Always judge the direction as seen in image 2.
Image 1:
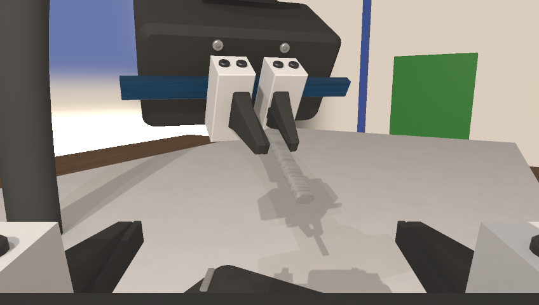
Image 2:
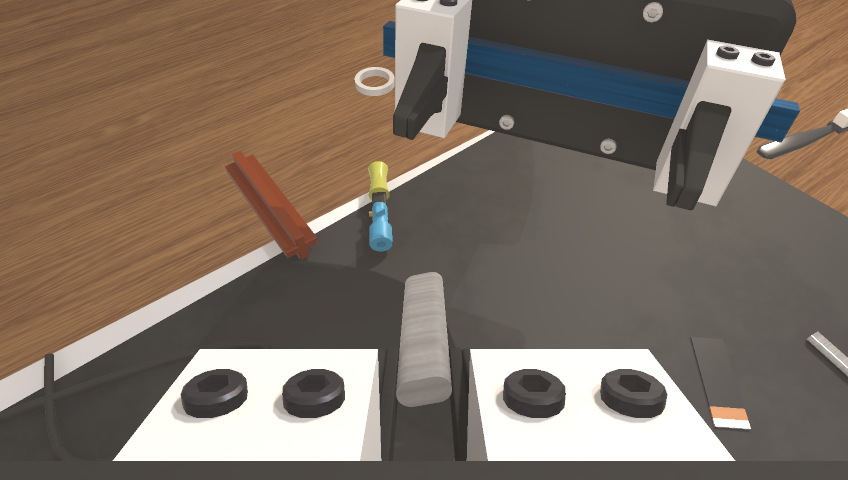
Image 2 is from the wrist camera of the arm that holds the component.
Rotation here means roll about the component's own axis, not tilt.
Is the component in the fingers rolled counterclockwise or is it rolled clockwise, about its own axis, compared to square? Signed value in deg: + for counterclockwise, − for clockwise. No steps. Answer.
12
